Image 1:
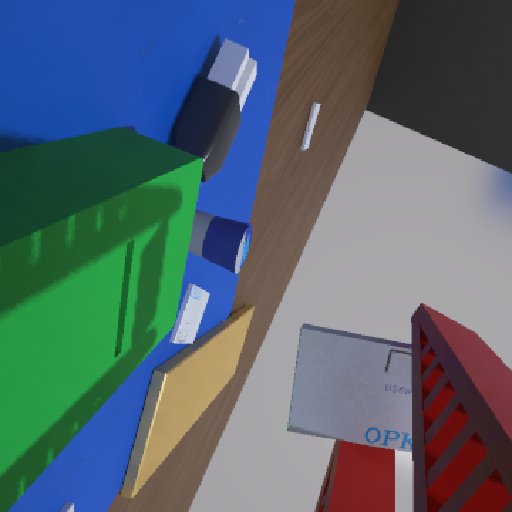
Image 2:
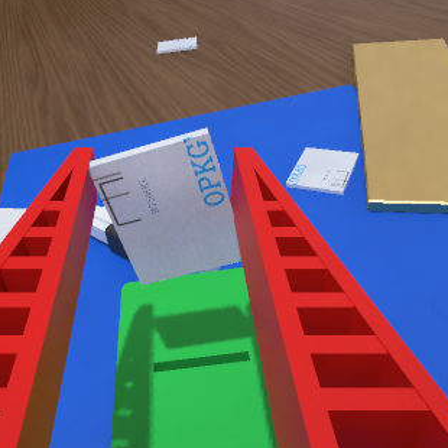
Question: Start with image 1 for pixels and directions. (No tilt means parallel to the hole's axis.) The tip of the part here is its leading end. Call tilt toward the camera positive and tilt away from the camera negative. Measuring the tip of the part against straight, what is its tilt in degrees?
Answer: -5°
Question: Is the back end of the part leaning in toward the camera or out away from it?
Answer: toward
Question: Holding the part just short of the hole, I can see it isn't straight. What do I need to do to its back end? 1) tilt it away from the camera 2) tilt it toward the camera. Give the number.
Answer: 1
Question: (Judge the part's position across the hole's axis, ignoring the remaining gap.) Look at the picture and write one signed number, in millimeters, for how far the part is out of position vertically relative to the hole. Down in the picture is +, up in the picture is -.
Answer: +4 mm
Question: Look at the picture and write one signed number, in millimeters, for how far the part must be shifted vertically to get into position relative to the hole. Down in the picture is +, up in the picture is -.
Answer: -4 mm
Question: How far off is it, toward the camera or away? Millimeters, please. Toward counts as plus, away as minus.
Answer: +2 mm
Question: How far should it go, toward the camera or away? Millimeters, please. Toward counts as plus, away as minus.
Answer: -2 mm
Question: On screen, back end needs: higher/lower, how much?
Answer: Lower, 8°
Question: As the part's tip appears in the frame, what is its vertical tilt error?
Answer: Tip tilted down
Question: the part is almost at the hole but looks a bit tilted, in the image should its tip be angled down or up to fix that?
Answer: its tip should be angled up.
